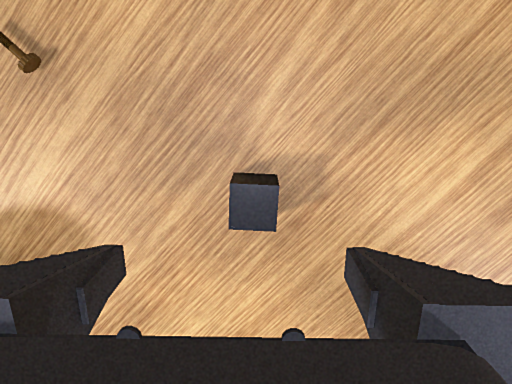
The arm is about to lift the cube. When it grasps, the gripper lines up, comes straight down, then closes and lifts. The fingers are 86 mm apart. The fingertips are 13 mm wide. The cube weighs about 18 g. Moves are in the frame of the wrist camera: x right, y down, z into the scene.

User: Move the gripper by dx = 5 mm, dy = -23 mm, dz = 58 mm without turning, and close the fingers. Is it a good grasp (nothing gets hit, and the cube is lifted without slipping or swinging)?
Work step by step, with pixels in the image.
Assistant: Open fingertips: (175, 197) and (325, 198)
Their height above the table: 22 mm
Way in: clear.
The fingers overlap it by 5 mm from their tips.
Width at the pads: 26 mm
Once gripped, the pads press on it head-on.
Weight: about 18 g
Center of mass: (253, 200), 4 mm horizontally from the middle of where it's gripped
The pads can hold that.
Answer: Yes.
